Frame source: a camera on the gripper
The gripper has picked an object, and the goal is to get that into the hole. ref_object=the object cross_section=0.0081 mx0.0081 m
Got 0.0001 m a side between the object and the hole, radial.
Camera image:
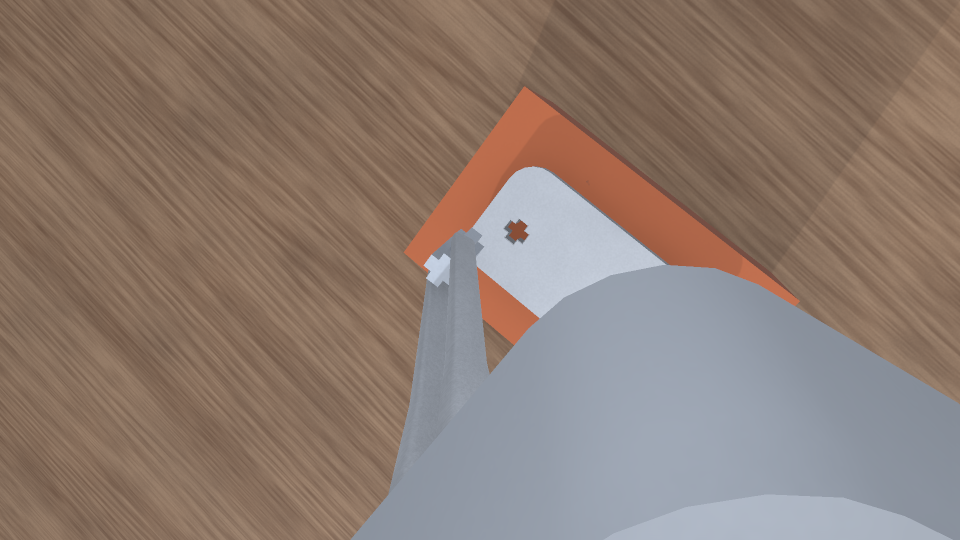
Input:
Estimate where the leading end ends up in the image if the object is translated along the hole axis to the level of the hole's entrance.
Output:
[511, 226]

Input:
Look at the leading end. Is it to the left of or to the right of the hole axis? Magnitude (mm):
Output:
left, 1.5 mm

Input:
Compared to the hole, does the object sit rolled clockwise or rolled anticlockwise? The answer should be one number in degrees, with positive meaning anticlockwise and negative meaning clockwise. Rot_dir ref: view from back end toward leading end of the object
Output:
0

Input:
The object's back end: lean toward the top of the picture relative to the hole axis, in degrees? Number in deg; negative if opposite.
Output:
-9

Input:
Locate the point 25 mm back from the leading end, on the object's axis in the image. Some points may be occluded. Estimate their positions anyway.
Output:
[442, 268]

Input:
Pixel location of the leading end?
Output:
[469, 242]

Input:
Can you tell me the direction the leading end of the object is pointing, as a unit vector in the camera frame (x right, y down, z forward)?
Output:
[0.24, -0.29, 0.93]

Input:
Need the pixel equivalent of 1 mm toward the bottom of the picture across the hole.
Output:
2.8

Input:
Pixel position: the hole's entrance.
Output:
[516, 231]

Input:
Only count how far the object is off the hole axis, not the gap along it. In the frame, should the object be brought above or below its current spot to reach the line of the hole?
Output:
Below

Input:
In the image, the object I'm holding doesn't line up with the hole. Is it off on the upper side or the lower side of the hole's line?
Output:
upper

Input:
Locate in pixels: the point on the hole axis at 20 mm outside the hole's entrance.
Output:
[503, 237]

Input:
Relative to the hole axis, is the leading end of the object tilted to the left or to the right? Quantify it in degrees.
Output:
left, 1°

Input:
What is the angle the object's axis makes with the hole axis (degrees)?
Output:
9°
